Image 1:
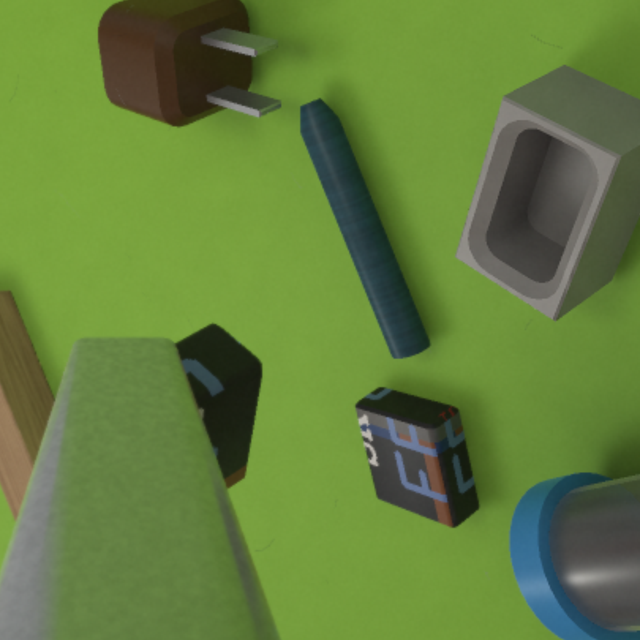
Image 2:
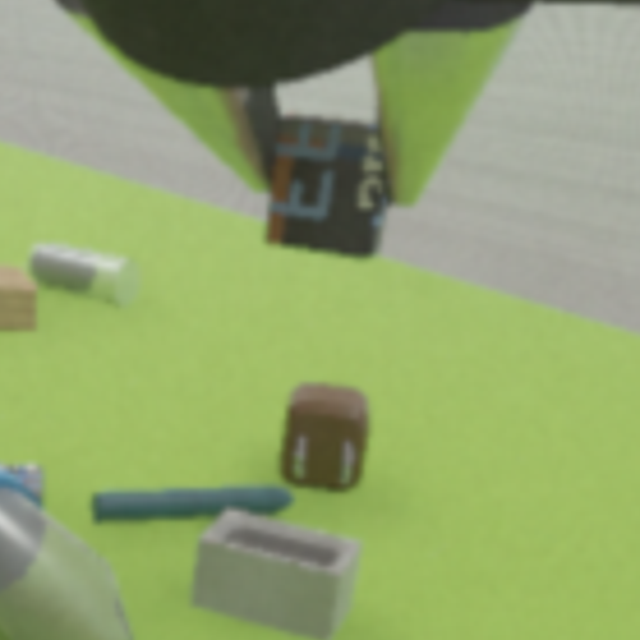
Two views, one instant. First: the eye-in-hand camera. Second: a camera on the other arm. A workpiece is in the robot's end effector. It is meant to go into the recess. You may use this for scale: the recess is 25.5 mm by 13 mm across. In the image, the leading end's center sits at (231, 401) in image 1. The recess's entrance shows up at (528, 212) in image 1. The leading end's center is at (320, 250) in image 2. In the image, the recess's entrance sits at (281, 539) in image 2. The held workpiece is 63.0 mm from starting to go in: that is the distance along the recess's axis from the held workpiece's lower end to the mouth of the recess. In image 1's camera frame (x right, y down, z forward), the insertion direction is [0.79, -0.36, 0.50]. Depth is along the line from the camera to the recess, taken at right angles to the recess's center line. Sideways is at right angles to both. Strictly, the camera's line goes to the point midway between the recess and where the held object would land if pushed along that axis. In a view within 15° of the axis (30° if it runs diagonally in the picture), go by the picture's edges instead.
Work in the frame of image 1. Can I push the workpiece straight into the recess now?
Yes. It's lined up and straight, so push it straight in.
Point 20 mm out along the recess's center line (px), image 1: (447, 262)
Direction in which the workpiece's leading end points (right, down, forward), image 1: [0.79, -0.35, 0.50]
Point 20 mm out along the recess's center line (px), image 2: (294, 454)
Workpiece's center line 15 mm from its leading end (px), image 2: (333, 171)
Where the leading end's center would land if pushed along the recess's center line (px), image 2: (277, 538)
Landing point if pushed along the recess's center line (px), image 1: (527, 217)
